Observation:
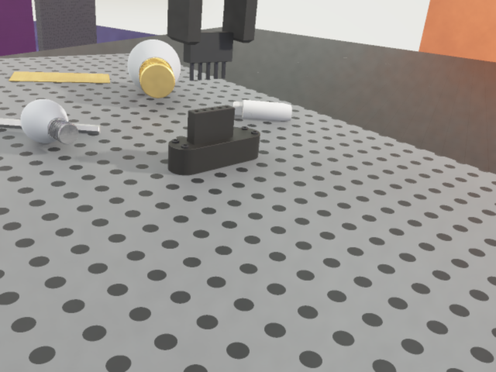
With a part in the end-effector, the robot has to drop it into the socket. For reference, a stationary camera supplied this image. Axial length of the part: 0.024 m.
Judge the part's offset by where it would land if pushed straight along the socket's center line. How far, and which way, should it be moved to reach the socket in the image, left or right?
3.2 mm right
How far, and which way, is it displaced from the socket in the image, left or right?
3.2 mm left
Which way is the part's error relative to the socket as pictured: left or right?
Left
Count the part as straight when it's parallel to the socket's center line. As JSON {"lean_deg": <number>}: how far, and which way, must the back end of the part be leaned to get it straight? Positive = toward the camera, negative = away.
{"lean_deg": 2.4}
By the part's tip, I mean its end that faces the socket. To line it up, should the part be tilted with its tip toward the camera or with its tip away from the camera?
Tilt it 2.4° with its tip away from the camera.
